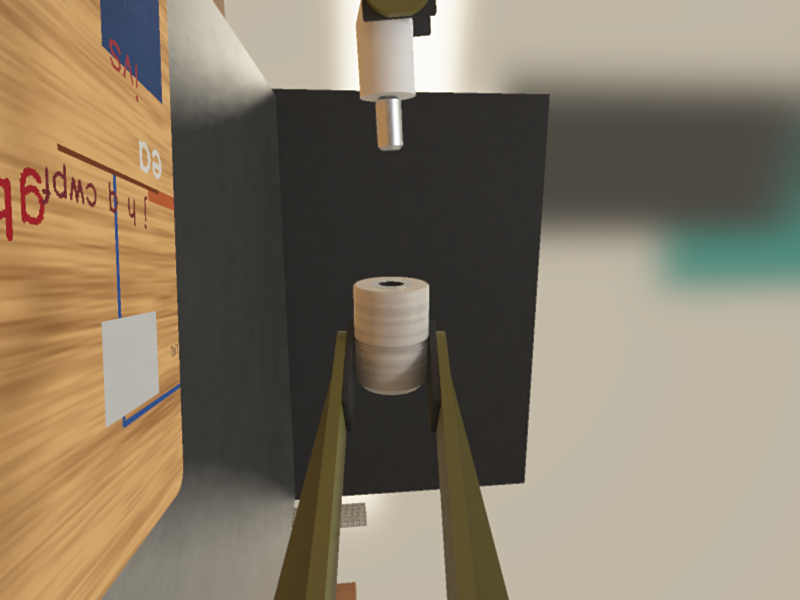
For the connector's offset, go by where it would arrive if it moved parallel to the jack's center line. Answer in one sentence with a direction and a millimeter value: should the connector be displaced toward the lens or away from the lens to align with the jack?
It should be displaced 3 mm toward the lens.
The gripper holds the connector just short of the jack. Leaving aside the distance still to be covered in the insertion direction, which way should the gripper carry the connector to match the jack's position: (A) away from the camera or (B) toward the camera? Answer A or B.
B
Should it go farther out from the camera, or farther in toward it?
Farther in toward the camera, 3 mm.
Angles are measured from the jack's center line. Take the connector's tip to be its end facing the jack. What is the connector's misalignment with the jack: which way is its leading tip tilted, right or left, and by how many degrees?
Right, 3 degrees
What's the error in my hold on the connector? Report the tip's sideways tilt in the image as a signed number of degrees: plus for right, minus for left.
3°
